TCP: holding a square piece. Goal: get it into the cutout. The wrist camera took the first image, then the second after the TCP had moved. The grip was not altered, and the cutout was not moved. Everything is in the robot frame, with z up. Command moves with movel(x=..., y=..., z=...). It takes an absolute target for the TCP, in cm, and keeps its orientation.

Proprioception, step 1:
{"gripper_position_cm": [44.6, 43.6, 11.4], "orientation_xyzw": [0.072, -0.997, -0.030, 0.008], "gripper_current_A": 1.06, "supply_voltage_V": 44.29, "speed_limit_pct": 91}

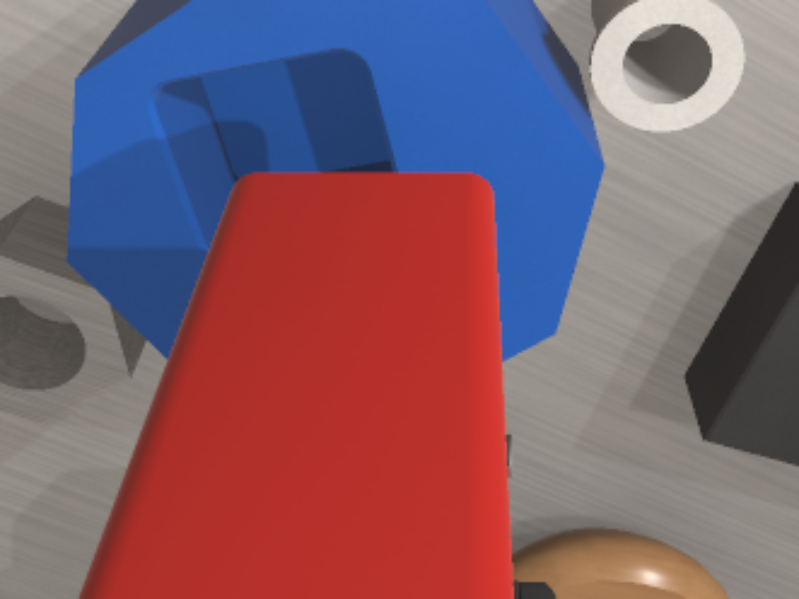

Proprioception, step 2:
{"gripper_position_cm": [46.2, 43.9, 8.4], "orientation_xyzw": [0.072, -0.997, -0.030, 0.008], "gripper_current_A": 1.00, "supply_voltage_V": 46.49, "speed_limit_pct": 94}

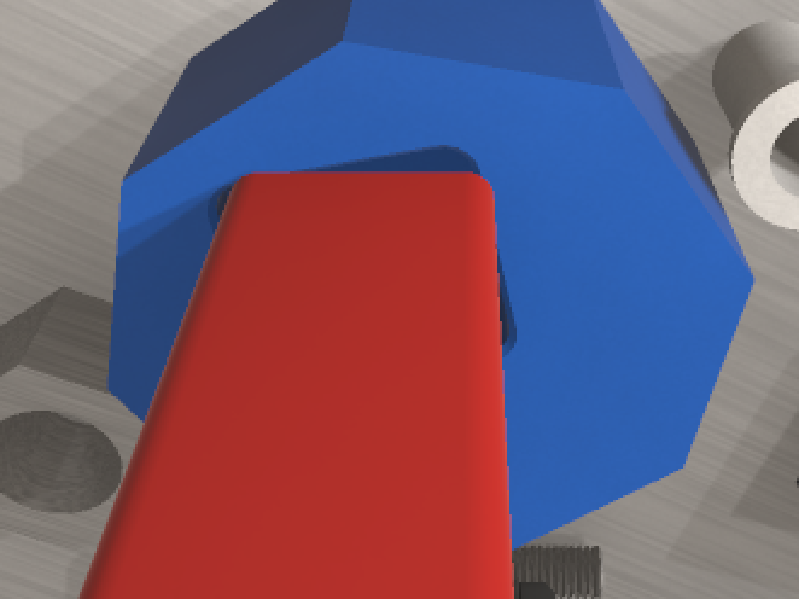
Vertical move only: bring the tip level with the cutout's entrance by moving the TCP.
movel(x=46.2, y=43.9, z=8.3)
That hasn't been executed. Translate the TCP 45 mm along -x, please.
movel(x=41.7, y=43.9, z=8.4)
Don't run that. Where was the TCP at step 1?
[44.6, 43.6, 11.4]
